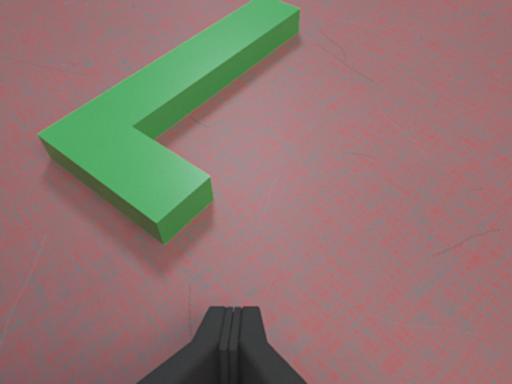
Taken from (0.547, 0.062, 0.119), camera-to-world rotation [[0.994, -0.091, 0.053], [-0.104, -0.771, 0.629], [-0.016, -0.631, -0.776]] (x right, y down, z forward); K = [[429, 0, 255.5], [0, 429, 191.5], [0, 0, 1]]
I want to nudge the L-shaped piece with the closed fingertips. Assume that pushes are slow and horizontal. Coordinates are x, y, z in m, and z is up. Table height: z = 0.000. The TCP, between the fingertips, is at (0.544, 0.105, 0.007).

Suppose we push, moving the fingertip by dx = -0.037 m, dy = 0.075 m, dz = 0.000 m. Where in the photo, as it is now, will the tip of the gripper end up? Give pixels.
(119, 147)

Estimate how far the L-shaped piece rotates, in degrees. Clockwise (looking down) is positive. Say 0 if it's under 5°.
20
